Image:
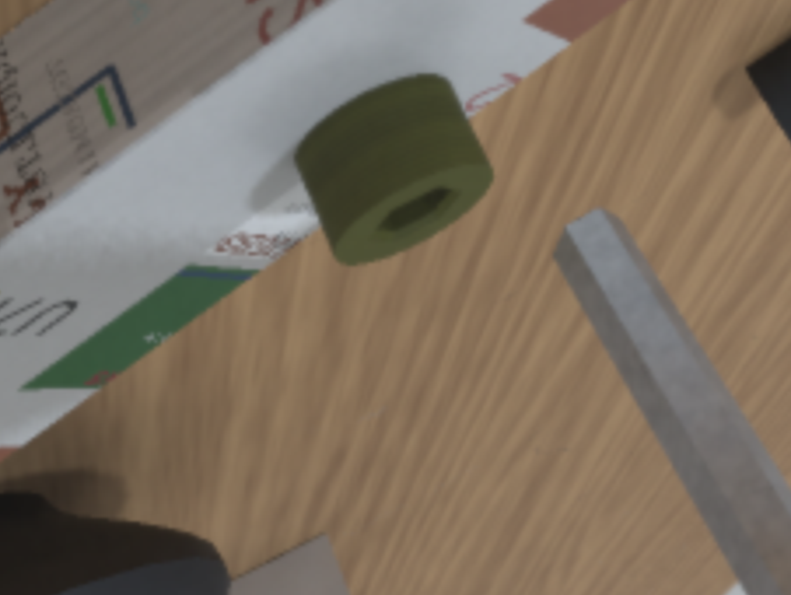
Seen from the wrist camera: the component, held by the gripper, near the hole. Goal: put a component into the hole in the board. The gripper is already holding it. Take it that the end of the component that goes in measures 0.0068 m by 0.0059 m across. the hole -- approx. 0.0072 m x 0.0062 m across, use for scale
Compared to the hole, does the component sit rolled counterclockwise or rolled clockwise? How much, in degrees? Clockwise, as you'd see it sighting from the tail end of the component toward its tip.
counterclockwise, 2 degrees

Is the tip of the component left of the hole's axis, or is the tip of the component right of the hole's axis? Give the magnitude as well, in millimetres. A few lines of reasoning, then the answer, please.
Tip at (584, 233), hole at (416, 214)
Gap along the axis ≈ 7.0 mm
Pushed straight in, it lands at (549, 165)
Its miss has a component of 142.0 px right
Scale that way ≈ 11.76 px/mm
Offset = 142.0 / 11.76 = 12.1 mm
So: right, 12.1 mm

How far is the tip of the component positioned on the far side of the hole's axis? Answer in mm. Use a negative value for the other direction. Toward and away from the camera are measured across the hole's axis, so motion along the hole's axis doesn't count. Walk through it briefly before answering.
Tip at (584, 233), hole at (416, 214)
Gap along the axis ≈ 7.0 mm
Pushed straight in, it lands at (549, 165)
Its miss has a component of 23.9 px away from the camera
Scale that way ≈ 3.63 px/mm
Offset = 23.9 / 3.63 = 6.6 mm
So: +6.6

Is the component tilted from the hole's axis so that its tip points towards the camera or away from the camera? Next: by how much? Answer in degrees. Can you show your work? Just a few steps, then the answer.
If it were straight, the component would be seen about 75° from end-on
It's seen about 57° from end-on
Its tail end leans 75 - 57 = 18° towards the camera, so its tip points away from the camera
So: away, 18 degrees

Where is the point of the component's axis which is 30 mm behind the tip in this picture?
(759, 524)

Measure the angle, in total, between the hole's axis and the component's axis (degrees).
18 degrees
